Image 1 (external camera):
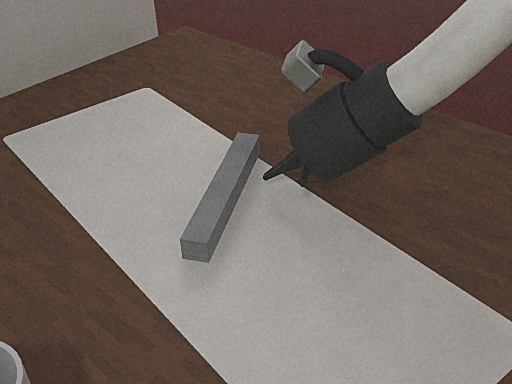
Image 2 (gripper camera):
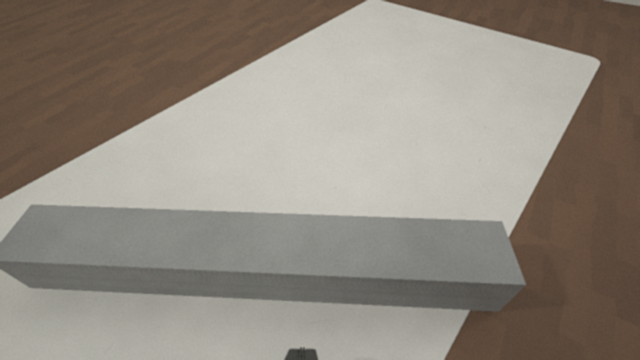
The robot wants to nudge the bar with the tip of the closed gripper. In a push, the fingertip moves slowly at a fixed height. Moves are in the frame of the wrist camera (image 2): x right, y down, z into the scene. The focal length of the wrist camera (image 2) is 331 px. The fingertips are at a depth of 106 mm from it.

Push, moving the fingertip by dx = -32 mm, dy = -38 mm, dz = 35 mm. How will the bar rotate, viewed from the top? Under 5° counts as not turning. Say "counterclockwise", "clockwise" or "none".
none

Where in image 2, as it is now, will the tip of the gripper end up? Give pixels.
(232, 221)
